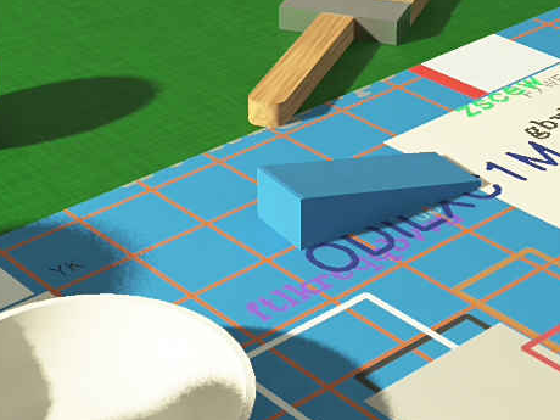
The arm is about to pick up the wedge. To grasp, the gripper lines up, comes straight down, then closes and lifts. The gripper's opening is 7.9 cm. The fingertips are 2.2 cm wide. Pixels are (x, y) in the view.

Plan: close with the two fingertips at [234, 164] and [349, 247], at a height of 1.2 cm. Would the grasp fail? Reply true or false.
false
